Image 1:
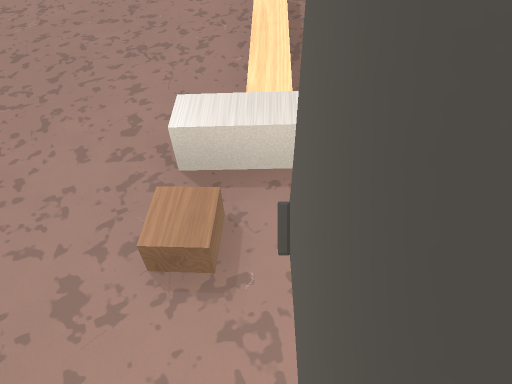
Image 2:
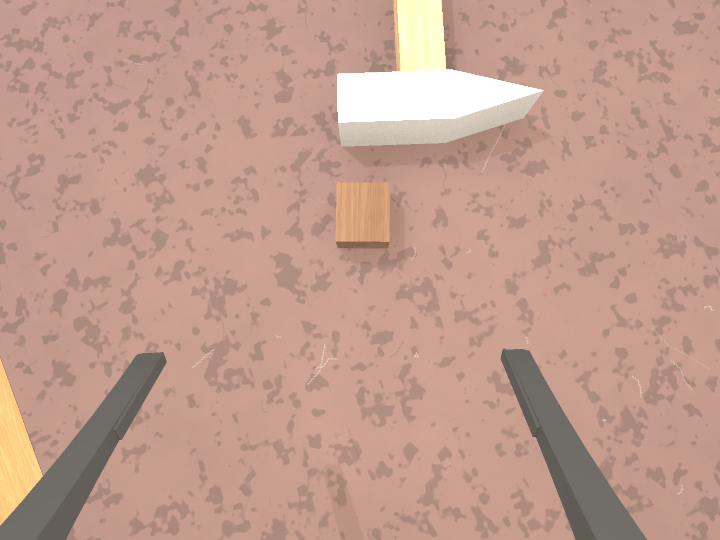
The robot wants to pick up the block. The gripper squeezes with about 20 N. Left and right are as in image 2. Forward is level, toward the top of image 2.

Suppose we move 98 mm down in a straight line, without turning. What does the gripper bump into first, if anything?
The table
